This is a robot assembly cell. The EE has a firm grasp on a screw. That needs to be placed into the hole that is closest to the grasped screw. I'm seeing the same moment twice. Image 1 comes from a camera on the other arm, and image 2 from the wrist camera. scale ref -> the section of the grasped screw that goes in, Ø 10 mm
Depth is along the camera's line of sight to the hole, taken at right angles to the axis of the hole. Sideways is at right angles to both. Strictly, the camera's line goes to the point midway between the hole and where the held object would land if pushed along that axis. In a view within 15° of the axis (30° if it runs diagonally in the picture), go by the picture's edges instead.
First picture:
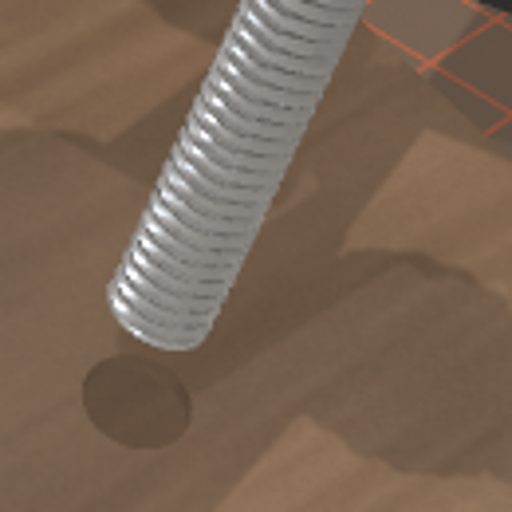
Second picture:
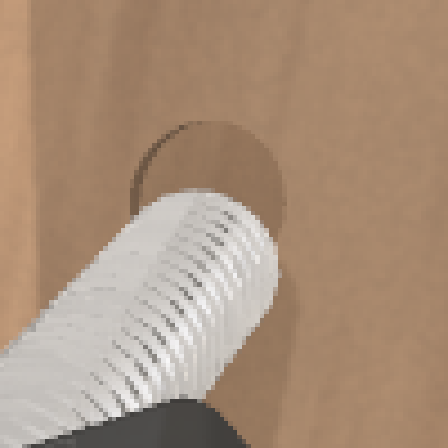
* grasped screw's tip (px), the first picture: (157, 314)
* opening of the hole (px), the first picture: (136, 401)
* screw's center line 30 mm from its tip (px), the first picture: (274, 63)
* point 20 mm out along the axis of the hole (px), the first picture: (184, 266)
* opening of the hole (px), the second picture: (205, 204)
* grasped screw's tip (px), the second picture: (200, 267)
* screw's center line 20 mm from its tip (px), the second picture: (90, 394)
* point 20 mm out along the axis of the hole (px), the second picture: (100, 229)
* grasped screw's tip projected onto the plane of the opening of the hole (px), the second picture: (237, 255)
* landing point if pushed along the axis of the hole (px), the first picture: (138, 367)
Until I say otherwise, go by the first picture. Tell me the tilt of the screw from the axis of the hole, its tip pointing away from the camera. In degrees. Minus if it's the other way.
-13
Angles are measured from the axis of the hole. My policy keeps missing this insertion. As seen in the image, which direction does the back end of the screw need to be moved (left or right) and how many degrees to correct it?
Left, 5 degrees
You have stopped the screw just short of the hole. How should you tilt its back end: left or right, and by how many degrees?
Left, 5°
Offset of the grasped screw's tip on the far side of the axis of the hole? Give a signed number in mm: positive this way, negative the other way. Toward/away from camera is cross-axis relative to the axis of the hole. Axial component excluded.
3.7
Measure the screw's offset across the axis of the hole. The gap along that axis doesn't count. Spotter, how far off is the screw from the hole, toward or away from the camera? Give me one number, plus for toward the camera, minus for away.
-3.7 mm
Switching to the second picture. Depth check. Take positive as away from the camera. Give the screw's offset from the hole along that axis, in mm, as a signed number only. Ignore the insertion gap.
-1.3
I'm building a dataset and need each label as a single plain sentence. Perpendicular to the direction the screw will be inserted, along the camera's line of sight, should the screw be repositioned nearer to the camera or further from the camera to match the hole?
It should be repositioned further from the camera.
